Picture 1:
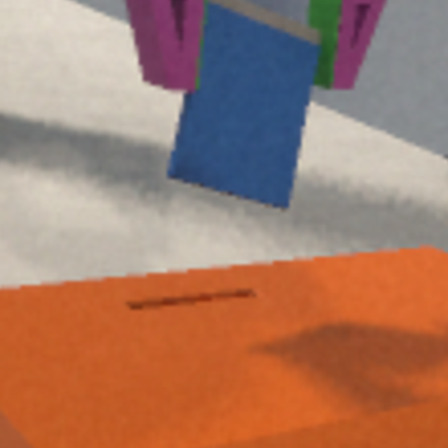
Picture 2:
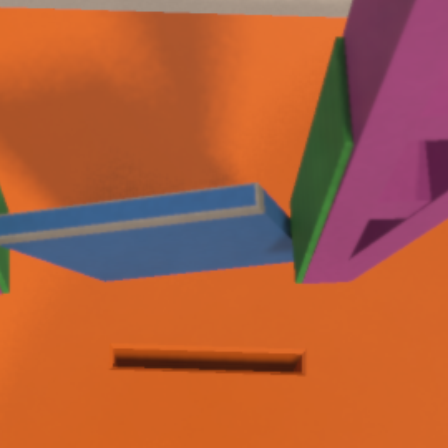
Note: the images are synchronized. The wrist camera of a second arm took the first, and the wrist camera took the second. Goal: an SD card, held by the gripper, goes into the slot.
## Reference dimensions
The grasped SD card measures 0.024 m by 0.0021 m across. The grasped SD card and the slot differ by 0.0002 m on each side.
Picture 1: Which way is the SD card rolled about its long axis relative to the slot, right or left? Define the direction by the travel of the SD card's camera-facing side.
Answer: right
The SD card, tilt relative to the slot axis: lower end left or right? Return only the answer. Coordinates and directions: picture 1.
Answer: left
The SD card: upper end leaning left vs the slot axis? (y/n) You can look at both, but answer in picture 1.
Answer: no
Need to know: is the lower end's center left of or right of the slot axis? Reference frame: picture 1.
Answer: right
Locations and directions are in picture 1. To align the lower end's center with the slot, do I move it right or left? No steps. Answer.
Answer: left
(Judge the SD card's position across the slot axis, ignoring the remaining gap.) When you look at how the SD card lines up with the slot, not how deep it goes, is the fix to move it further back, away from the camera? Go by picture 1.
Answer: Yes
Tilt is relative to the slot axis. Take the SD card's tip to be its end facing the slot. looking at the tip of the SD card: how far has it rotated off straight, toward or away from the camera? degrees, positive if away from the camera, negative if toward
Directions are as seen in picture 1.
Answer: -19°
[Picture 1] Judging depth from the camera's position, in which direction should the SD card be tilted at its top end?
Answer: Toward the camera's position
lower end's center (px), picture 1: (229, 194)
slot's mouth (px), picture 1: (195, 298)
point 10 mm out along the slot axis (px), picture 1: (201, 241)
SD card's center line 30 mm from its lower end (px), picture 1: (265, 22)
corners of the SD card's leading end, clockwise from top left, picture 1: (165, 177), (173, 177), (288, 209), (280, 209)
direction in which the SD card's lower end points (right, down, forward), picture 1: [-0.18, 0.96, -0.22]
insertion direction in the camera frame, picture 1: [-0.11, 0.99, 0.13]
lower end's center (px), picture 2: (205, 262)
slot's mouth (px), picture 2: (207, 359)
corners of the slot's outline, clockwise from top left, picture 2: (113, 347), (302, 352), (302, 371), (112, 365)
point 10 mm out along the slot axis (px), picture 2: (211, 336)
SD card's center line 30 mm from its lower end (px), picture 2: (123, 216)
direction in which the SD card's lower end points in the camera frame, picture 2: [0.26, 0.00, 0.96]
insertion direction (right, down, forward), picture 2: [-0.01, 0.23, 0.97]
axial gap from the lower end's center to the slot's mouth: 19.7 mm
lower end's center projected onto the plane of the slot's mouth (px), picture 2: (200, 316)
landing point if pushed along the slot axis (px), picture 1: (218, 308)
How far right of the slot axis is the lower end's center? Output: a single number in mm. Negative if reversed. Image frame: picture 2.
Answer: -1.6
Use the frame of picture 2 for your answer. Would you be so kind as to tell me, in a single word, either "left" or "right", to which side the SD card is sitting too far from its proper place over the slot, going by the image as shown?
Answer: left
